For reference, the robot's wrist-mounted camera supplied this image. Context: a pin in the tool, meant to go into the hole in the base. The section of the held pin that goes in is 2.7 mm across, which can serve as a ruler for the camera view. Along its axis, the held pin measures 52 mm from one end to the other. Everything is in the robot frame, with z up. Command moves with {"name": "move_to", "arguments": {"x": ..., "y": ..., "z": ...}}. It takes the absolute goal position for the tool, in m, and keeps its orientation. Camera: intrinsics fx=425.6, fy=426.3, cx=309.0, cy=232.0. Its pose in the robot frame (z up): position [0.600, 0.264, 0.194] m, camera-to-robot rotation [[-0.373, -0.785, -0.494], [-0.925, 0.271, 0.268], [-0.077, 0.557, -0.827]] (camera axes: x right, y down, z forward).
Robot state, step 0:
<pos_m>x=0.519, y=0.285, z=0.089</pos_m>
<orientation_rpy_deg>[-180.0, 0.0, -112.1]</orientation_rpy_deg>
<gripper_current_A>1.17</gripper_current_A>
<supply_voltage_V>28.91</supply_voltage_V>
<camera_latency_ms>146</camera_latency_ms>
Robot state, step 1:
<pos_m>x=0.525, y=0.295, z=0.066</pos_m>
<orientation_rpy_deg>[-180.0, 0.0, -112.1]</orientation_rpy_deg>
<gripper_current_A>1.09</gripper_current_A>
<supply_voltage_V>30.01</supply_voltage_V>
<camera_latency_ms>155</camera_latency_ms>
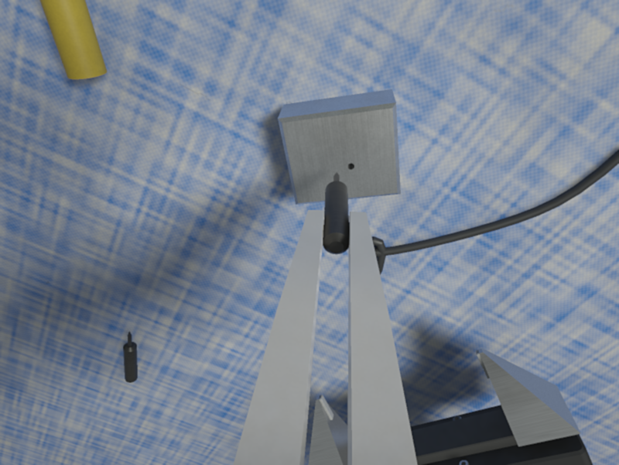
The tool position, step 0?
x=0.519, y=0.285, z=0.089
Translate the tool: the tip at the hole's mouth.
{"name": "move_to", "arguments": {"x": 0.522, "y": 0.290, "z": 0.057}}
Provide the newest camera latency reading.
155 ms
